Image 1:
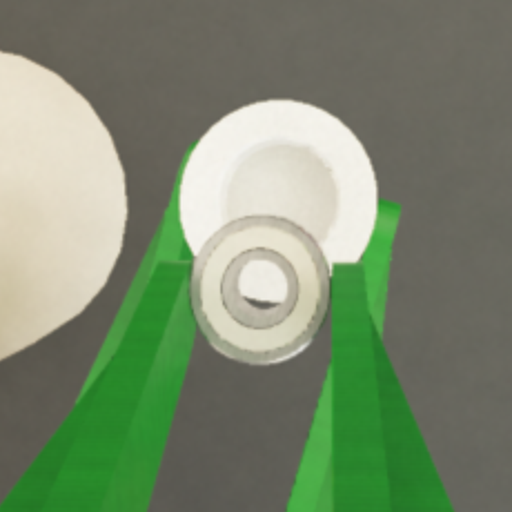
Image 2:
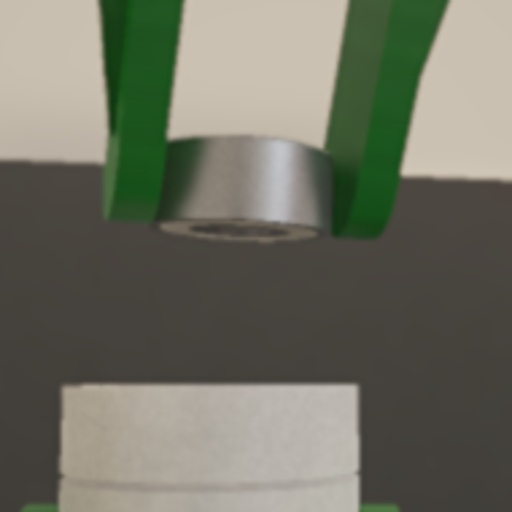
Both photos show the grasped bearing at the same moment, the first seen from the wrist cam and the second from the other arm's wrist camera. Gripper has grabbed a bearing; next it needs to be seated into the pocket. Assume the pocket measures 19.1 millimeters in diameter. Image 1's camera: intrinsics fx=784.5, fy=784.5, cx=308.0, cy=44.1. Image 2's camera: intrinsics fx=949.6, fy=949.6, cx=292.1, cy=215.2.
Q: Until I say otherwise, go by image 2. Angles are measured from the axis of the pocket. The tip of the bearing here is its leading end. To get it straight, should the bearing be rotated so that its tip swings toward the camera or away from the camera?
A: Toward the camera

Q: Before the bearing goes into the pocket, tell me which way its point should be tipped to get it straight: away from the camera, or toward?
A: Toward

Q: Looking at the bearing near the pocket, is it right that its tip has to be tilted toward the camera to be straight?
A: Yes

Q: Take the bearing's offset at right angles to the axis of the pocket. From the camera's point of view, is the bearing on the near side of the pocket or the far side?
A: The near side.

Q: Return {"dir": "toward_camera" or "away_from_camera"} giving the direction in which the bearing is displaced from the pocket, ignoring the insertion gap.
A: {"dir": "toward_camera"}

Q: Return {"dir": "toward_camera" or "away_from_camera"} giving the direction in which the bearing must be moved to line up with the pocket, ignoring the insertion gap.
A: {"dir": "away_from_camera"}

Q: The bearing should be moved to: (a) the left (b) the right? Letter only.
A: a

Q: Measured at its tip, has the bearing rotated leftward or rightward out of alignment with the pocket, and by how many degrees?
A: Leftward, 2°

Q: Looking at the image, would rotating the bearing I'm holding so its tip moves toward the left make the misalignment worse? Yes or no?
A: Yes
